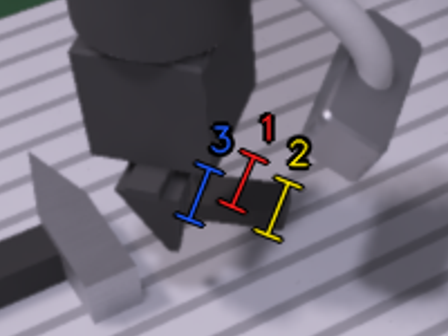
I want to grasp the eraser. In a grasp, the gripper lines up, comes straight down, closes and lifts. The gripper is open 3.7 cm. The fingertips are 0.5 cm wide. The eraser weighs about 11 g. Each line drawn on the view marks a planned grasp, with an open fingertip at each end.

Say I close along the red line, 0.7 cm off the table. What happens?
A finger hits the eraser on the way in.
